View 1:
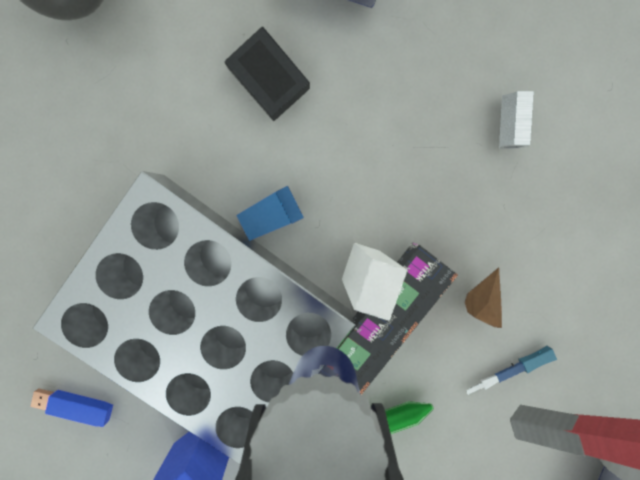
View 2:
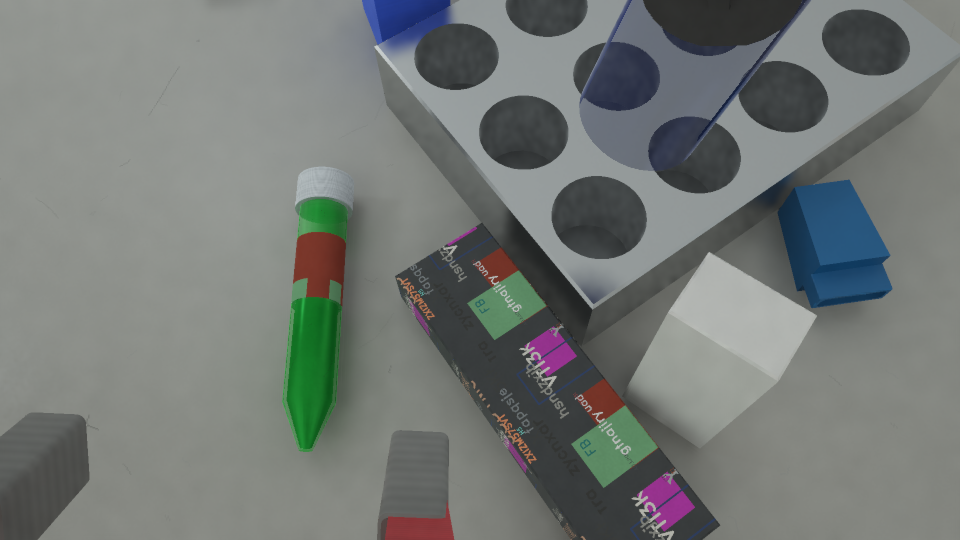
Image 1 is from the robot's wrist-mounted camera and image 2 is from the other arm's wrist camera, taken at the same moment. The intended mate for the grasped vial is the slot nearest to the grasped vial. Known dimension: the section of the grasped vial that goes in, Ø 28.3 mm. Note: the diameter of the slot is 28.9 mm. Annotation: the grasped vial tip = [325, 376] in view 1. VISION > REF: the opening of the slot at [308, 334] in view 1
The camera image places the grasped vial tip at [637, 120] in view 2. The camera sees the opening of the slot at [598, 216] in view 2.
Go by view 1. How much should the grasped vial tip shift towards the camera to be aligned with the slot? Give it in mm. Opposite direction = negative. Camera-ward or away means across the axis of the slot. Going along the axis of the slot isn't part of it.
-3.3
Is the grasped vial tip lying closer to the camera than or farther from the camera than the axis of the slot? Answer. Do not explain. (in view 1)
Closer
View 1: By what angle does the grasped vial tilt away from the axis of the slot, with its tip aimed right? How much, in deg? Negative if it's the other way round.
+4
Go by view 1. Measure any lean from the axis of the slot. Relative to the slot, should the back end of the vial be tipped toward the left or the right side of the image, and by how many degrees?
Toward the right side, 4 degrees
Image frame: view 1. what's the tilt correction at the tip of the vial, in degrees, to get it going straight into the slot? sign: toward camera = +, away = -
+12°
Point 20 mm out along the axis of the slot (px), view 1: [308, 348]
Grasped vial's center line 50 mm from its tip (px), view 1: [320, 423]
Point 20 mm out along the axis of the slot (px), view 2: [607, 181]
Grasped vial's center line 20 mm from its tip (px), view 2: [674, 61]
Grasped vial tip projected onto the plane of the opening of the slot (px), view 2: [604, 241]
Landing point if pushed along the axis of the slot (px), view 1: [321, 329]
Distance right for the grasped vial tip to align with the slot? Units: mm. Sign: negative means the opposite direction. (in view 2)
-3.4
